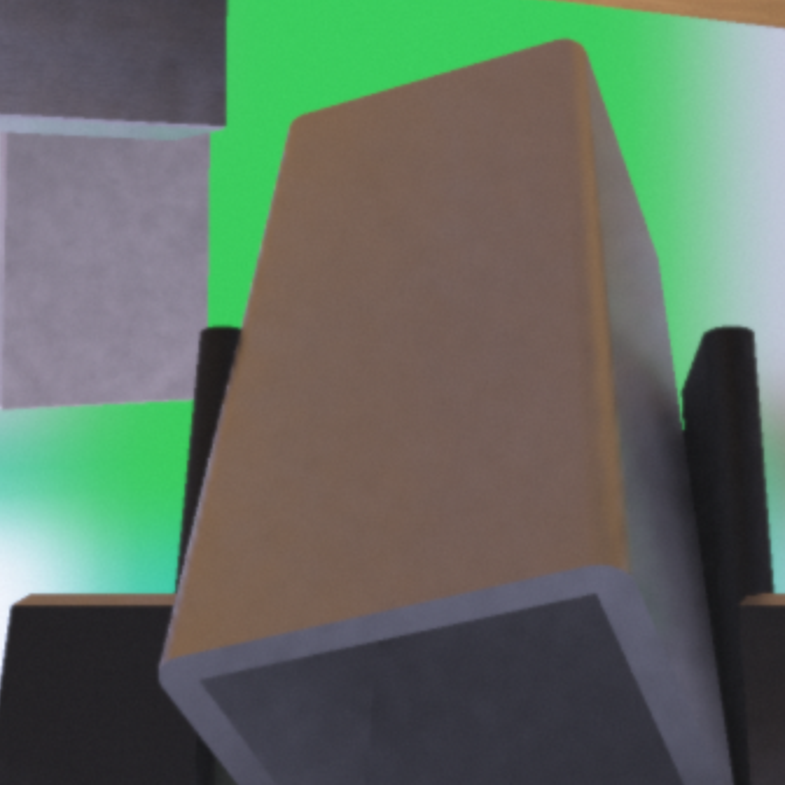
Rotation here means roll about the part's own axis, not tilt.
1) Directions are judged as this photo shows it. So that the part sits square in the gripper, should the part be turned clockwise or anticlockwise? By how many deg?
19° clockwise
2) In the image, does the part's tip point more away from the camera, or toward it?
Away
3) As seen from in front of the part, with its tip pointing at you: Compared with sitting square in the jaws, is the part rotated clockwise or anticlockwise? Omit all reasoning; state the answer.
Clockwise
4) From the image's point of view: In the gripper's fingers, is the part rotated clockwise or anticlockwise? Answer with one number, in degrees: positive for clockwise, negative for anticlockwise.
-19
